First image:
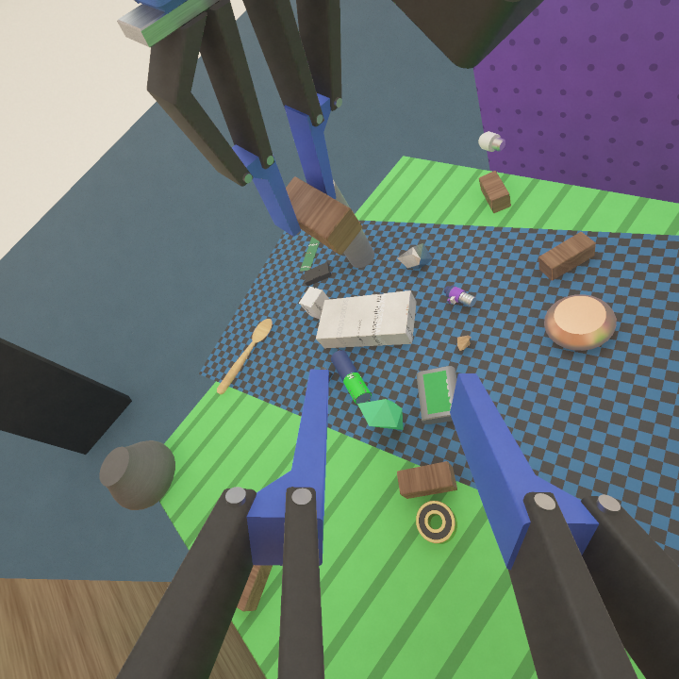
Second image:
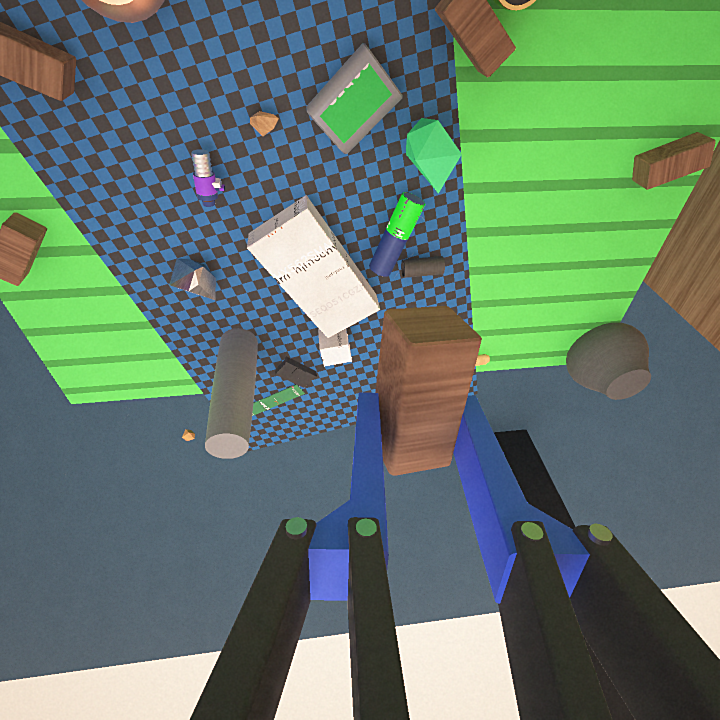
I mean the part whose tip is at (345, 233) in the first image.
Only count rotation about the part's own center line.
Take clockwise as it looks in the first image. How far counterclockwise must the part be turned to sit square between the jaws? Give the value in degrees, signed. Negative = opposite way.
-16.7
